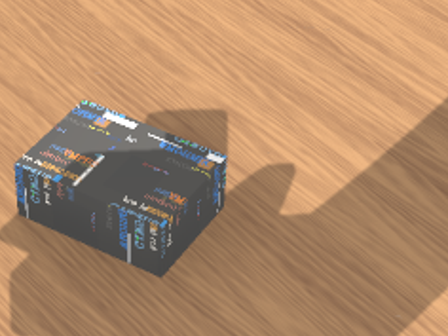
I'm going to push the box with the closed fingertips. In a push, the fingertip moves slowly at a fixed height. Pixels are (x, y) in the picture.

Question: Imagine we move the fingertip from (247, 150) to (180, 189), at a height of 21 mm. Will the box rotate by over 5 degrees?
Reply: Yes

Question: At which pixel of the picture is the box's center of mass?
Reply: (121, 185)

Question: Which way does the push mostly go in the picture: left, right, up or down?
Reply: left
